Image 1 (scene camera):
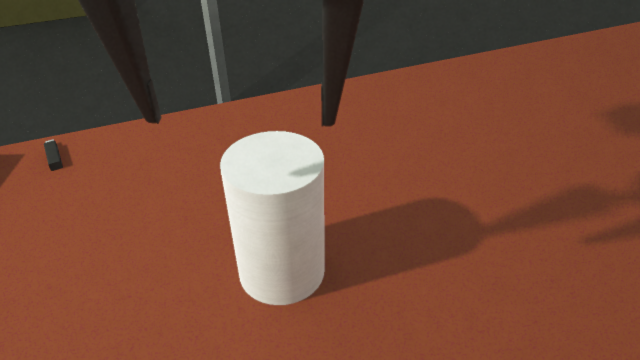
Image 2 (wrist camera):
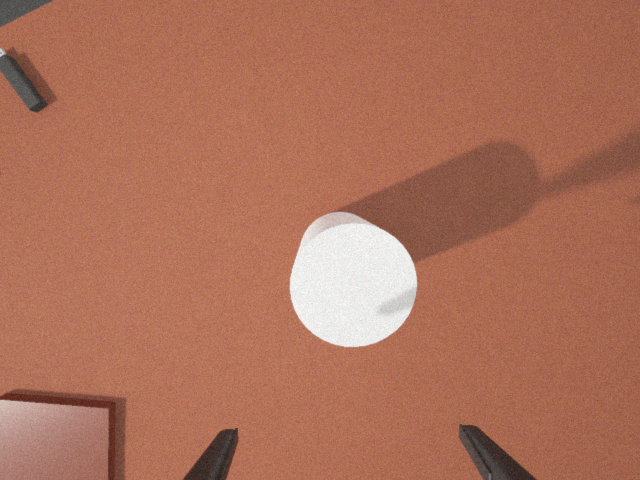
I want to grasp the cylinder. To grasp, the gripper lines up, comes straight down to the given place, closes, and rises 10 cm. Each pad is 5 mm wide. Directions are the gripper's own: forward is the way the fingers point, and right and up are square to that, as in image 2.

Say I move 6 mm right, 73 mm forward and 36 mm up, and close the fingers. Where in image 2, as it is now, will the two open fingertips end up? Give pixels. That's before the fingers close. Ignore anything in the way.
(277, 281) and (417, 278)

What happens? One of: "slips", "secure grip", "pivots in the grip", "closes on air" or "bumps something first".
secure grip
